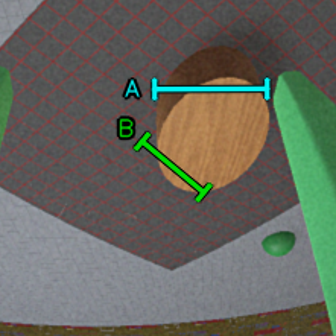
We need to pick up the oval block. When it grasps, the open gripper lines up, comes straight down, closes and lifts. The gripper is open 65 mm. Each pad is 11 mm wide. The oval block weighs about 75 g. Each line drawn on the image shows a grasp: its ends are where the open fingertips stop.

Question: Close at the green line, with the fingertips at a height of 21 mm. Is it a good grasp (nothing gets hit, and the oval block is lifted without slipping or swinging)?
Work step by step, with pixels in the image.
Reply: Open fingertips: (142, 141) and (203, 192)
Way in: clear.
The fingers overlap it by 7 mm from their tips.
They meet a corner or a slope.
That's too steep for friction to hold.
Answer: No
